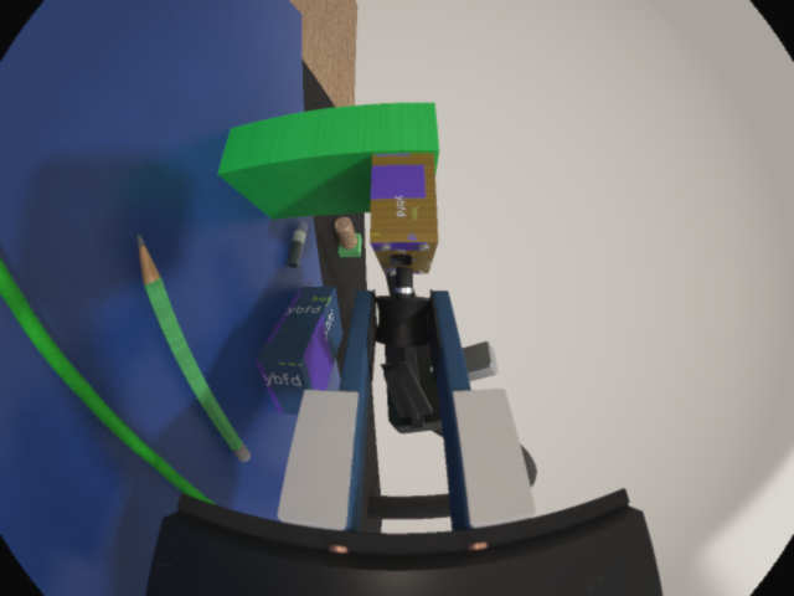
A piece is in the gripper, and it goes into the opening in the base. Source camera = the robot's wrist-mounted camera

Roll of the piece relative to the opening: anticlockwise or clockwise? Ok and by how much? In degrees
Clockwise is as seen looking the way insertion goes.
3 degrees clockwise
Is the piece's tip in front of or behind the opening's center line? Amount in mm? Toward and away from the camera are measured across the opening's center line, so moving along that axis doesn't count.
Can't tell exactly from this view: somewhere between 8.0 mm in front and 4.0 mm behind. A closer look or another angle would help.
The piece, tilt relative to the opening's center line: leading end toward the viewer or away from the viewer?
toward
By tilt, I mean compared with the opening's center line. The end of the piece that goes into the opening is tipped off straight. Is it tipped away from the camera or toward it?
toward
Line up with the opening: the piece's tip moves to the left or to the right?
left
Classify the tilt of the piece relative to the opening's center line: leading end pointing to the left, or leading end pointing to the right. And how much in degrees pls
2 degrees right
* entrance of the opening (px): (400, 260)
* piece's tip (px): (404, 267)
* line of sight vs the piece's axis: 88 degrees
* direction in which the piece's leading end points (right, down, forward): [0.03, -1.00, -0.07]
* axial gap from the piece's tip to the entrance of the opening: 3.5 mm
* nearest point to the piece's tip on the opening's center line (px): (400, 267)
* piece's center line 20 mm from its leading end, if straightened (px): (404, 308)
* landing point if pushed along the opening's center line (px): (404, 260)
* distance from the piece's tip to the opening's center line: 1.9 mm
